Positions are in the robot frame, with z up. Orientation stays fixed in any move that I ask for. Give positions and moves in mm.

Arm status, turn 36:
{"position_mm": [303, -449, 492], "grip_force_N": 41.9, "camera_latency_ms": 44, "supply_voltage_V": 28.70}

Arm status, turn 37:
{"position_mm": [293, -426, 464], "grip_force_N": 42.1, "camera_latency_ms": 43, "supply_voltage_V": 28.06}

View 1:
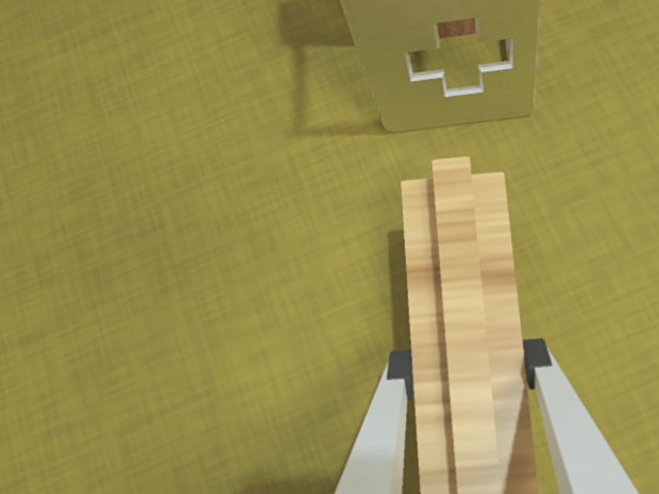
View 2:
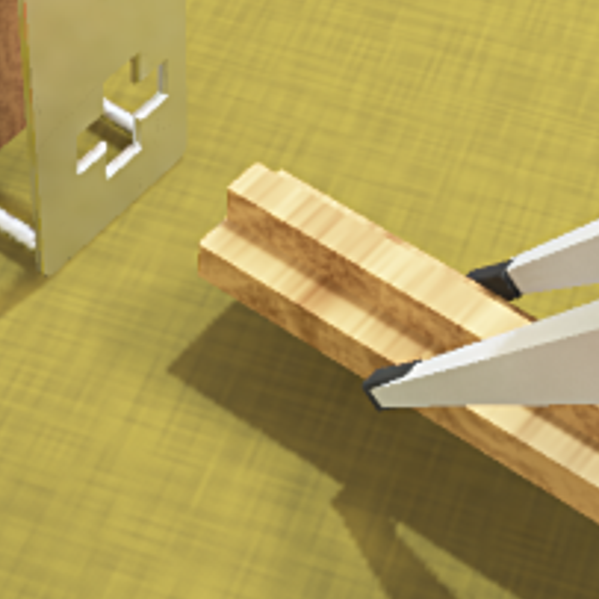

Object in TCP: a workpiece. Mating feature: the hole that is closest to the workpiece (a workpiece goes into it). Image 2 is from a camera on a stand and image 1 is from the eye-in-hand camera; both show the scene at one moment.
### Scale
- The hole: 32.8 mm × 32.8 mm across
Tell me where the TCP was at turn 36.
[303, -449, 492]
